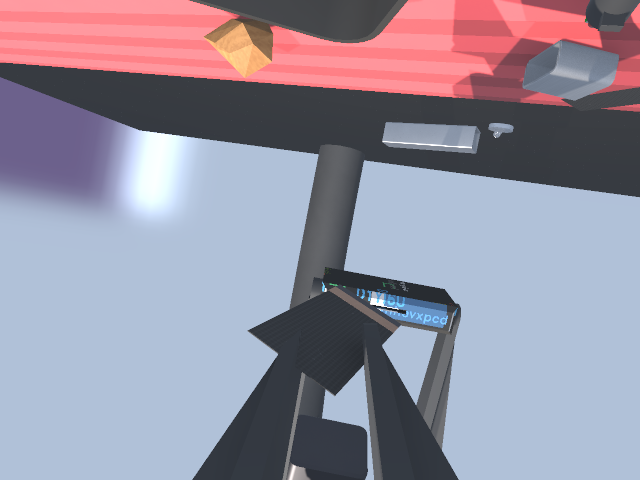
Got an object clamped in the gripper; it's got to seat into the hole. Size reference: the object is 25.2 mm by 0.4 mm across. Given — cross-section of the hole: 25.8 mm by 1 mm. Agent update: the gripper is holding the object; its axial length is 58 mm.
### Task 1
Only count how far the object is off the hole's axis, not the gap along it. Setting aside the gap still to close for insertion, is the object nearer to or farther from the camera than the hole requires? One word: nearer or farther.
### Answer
nearer
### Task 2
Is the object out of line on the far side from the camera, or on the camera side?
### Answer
On the camera side, 3.4 mm.
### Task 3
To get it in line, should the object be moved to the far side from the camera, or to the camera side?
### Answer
To the far side from the camera, 3.4 mm.
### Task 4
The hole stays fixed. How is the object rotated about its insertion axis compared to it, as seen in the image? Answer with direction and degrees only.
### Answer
clockwise 16 degrees
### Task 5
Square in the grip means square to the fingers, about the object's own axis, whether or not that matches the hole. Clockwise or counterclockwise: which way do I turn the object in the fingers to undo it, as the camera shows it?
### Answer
counterclockwise
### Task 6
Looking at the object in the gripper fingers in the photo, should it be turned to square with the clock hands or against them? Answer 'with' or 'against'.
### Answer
against
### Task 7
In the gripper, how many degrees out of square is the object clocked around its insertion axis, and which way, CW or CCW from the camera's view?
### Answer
29° CW
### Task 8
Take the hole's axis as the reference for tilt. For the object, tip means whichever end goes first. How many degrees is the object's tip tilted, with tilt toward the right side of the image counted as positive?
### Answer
20°
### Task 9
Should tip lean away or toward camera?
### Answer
toward
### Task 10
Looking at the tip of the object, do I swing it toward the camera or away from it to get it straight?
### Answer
Toward
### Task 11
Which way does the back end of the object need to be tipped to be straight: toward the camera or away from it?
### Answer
The back end needs to be tipped away from the camera.
